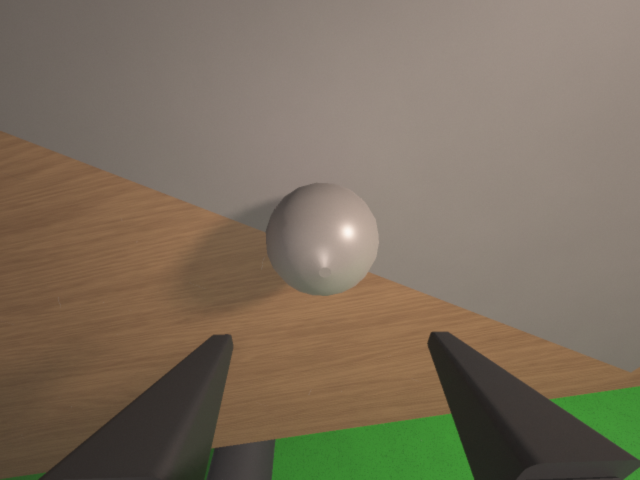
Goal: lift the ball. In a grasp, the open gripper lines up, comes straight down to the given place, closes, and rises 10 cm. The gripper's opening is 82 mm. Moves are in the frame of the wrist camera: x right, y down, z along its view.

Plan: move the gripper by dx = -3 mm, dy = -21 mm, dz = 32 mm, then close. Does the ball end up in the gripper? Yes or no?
No
